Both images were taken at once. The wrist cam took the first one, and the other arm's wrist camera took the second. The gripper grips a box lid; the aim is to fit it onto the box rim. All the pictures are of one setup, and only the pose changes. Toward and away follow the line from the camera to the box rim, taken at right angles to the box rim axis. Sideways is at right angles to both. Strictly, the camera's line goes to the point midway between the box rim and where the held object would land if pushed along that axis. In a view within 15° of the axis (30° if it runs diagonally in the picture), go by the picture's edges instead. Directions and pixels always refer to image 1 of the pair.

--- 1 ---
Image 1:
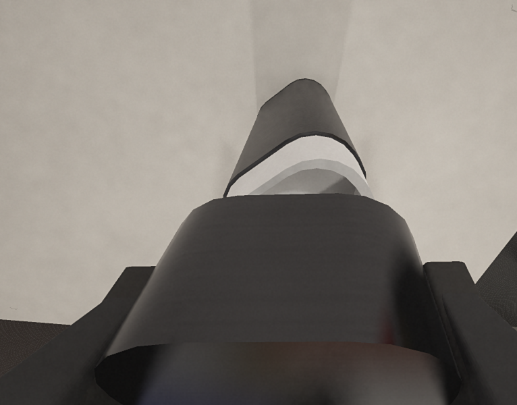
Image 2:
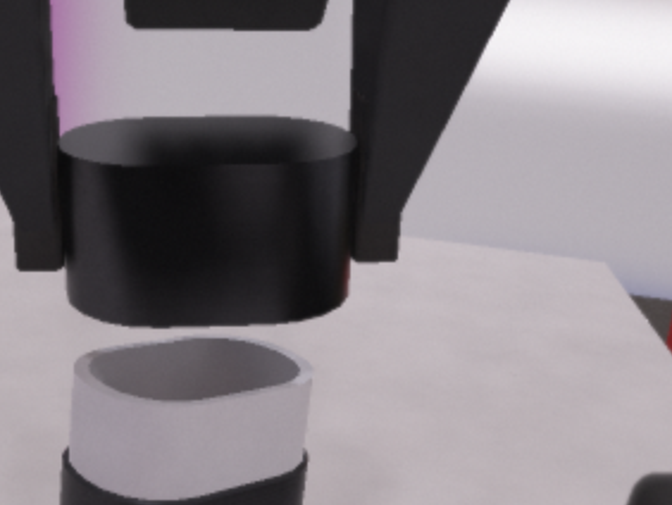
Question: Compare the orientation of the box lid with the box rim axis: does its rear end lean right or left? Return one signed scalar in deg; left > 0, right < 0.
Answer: 5
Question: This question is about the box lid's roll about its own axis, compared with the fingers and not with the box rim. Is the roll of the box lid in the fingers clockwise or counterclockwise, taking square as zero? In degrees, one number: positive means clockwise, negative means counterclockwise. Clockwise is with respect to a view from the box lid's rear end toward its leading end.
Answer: 0
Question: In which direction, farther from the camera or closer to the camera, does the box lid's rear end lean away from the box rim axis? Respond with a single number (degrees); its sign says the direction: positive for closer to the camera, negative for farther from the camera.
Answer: -6
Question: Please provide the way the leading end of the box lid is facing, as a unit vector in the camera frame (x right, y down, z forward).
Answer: [0.01, -0.64, 0.77]

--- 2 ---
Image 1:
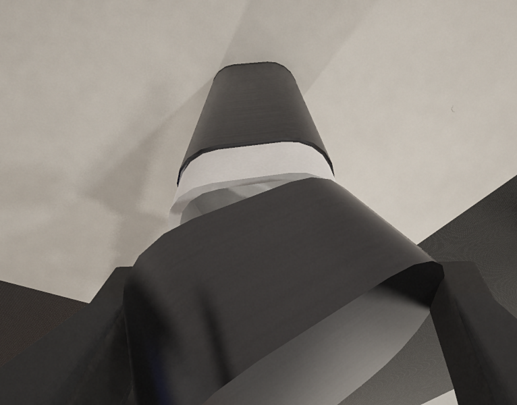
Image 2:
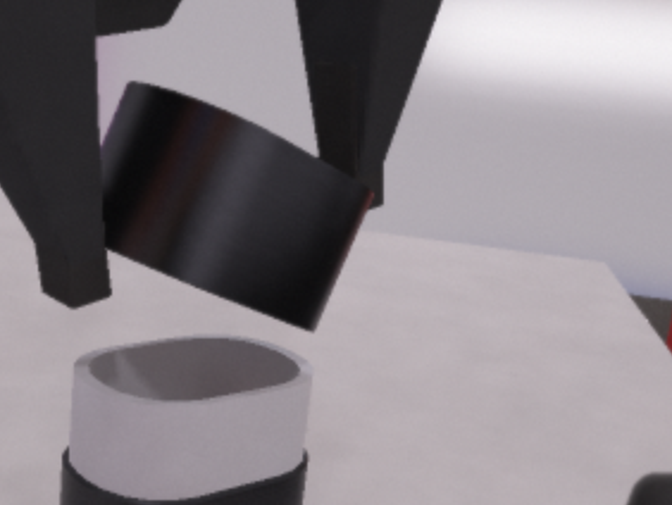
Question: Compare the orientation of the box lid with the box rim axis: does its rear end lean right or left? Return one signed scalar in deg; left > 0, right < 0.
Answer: -22
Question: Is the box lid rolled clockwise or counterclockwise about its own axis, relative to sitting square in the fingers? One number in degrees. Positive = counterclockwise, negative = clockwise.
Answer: 0
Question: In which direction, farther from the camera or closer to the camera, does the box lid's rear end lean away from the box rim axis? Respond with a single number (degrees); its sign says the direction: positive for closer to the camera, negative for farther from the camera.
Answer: 3
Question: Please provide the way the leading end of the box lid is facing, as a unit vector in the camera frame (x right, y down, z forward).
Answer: [-0.55, -0.53, 0.64]

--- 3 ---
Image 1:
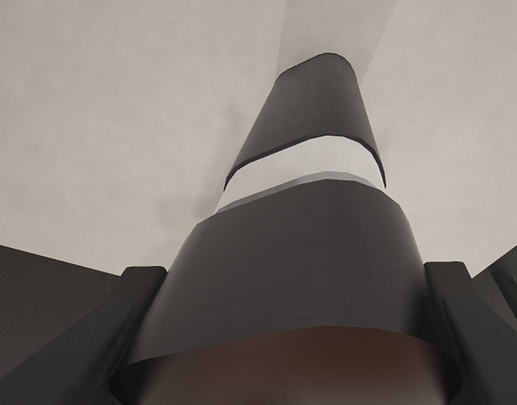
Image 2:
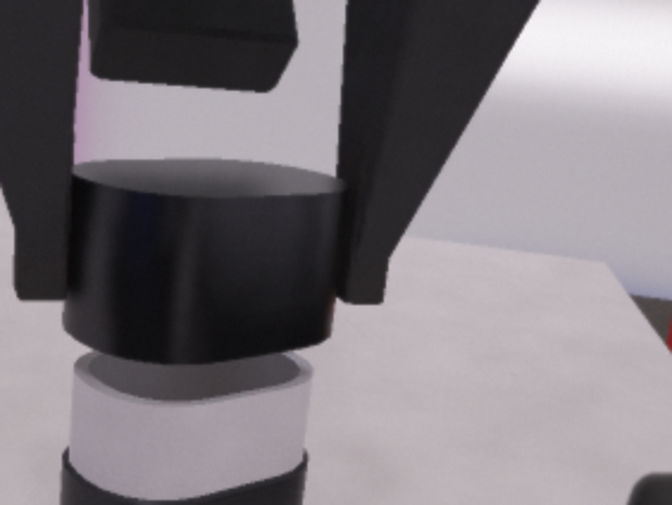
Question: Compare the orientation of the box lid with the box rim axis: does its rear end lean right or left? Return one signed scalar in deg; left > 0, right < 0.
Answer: 0
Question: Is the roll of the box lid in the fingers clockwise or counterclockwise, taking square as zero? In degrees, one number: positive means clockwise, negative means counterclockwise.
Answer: -21
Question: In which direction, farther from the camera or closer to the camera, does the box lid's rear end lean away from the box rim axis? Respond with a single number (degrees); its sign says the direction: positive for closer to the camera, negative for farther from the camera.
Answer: 0
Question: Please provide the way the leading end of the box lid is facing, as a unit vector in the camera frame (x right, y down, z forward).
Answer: [0.01, -0.63, 0.77]

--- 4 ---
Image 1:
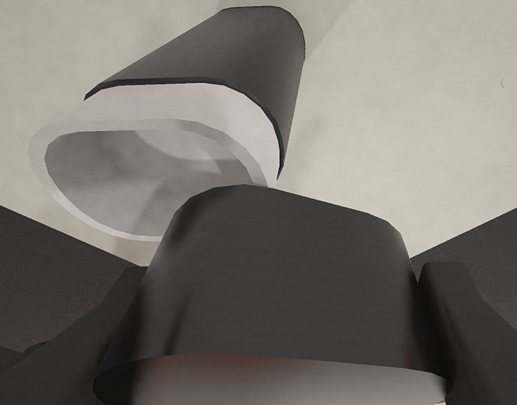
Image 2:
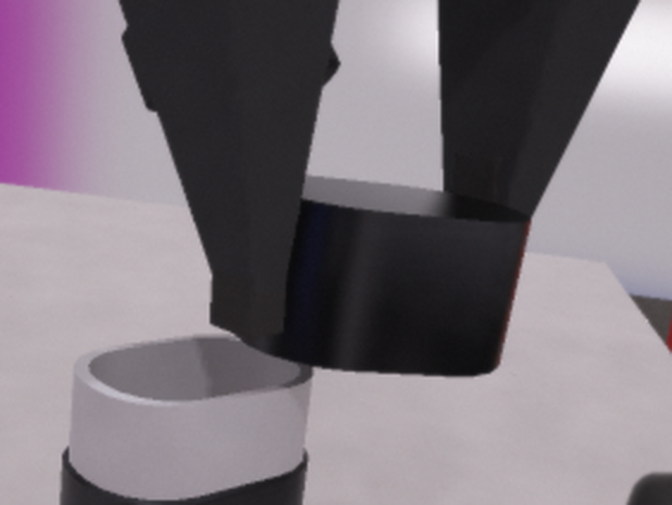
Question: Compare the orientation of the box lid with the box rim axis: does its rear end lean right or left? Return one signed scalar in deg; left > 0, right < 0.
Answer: -3
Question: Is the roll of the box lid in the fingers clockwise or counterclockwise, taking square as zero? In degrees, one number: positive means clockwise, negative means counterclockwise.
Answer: 23
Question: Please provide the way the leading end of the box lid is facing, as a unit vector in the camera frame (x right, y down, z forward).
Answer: [-0.05, -0.69, 0.72]
